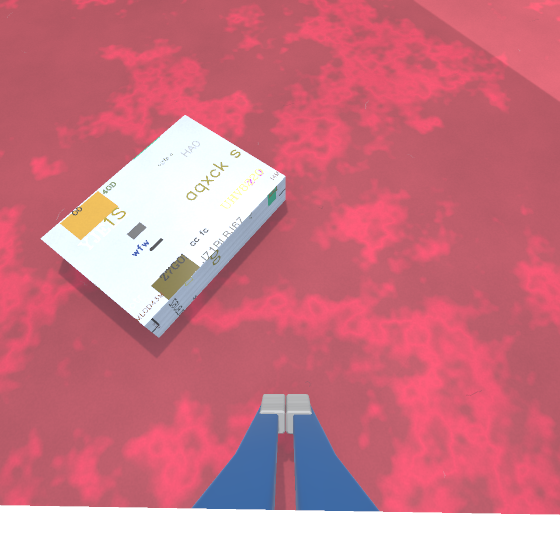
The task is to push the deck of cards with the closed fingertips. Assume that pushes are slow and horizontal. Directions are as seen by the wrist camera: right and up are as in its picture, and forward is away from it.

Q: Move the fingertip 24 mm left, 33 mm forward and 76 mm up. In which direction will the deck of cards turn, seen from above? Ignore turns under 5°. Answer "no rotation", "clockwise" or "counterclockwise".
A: counterclockwise
